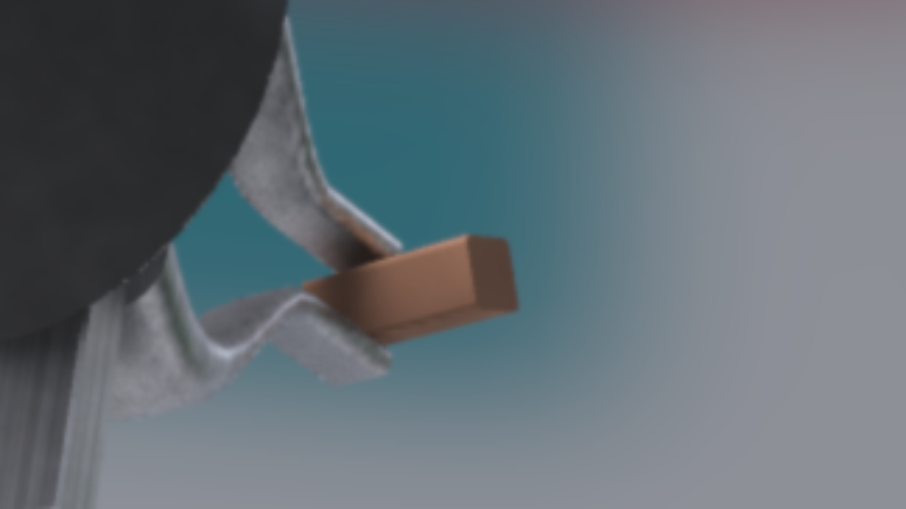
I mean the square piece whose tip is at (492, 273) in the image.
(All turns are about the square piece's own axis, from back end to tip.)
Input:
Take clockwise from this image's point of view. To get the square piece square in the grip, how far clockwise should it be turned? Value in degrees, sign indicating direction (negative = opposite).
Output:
23

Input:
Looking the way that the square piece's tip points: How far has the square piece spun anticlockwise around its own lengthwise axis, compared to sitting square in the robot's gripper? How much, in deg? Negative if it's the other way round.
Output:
-23

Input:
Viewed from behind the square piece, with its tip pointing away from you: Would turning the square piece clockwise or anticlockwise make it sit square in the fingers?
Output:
anticlockwise

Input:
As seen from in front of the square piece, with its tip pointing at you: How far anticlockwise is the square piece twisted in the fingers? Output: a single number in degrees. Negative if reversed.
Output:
23
